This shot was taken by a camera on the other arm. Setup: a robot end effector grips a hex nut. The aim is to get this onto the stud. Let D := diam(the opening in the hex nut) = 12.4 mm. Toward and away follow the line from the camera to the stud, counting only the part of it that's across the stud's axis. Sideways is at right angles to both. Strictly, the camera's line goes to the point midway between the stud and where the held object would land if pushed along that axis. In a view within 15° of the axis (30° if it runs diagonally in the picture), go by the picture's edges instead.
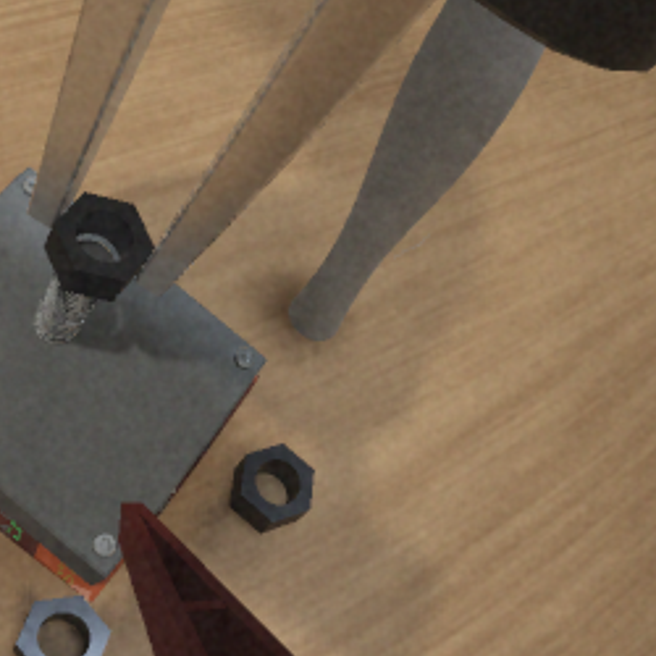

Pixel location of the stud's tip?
(90, 261)
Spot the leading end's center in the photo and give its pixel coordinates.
(92, 258)
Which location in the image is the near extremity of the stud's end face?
(79, 281)
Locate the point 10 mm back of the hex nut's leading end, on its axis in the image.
(104, 236)
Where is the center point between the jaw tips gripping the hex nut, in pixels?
(104, 237)
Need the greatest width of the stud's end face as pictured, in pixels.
52 px
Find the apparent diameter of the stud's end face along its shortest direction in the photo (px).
44 px
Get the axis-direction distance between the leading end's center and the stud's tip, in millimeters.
2 mm
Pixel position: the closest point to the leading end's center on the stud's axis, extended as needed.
(92, 258)
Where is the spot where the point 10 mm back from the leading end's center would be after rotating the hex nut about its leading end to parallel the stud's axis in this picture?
(105, 236)
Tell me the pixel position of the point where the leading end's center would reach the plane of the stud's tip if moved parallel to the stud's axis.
(90, 261)
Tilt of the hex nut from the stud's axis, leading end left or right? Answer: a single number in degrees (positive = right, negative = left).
0.3
